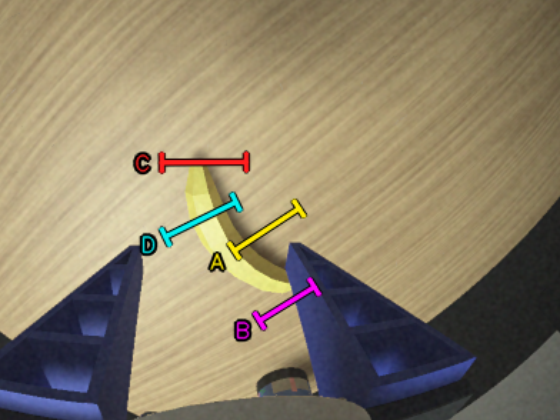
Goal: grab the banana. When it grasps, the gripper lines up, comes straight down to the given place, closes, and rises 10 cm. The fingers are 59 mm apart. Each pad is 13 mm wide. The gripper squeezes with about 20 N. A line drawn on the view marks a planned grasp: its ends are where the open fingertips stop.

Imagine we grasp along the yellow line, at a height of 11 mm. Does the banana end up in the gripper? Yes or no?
No
